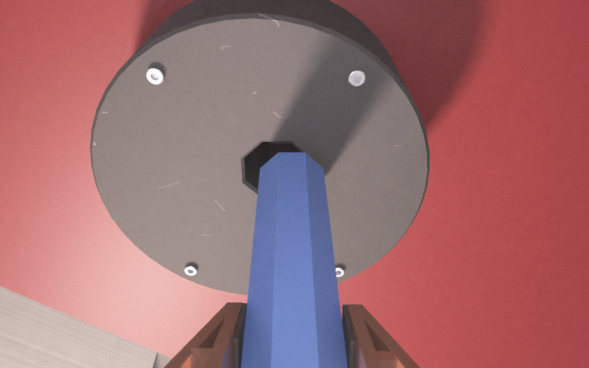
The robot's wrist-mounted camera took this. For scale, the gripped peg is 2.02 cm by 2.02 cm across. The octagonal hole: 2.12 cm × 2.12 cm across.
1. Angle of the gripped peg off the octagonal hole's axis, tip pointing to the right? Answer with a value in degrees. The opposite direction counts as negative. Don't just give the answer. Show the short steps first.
Tip at (291, 179)
50 mm back along its center line: (293, 302)
If it were straight, that would be at (289, 302)
The difference has a component of 3.6 px to the right
At about 4.34 px/mm, that's 3.6 / 4.34 = 0.8 mm
Its rear end leans asin(0.8 / 50) = 1° that way, so its tip points to the left
Final answer: -1
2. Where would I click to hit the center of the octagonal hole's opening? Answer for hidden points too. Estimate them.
(276, 171)
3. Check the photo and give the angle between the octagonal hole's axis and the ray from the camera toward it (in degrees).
34°
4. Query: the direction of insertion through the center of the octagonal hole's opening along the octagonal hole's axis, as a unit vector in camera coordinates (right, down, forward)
[0.00, -0.58, 0.82]
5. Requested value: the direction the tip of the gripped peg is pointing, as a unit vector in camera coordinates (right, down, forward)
[-0.01, -0.57, 0.82]
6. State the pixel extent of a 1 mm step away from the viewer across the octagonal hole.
2.5
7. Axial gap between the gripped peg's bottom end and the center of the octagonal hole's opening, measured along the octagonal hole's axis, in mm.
3.7 mm
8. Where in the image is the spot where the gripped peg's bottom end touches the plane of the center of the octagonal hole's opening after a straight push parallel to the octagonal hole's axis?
(291, 172)
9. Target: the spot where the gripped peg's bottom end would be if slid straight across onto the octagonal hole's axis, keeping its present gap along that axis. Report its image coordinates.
(276, 177)
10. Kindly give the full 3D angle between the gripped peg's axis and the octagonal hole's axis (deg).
1°
